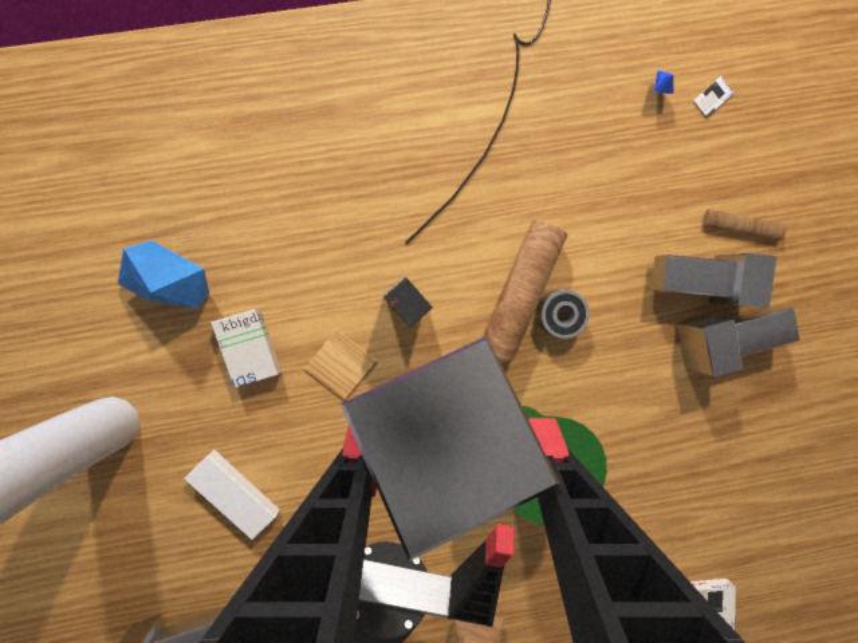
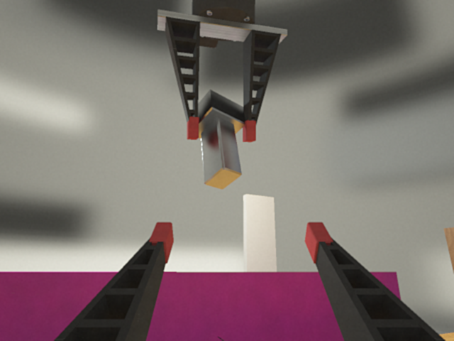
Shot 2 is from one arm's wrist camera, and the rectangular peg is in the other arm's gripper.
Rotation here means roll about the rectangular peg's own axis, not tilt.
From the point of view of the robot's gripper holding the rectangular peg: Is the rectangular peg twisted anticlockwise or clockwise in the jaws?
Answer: Anticlockwise
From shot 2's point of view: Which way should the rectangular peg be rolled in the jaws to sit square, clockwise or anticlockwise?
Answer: Anticlockwise
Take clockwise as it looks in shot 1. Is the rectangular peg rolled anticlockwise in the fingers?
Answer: Yes
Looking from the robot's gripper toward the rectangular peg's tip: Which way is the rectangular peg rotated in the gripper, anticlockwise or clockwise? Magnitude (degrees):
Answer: 25 deg anticlockwise
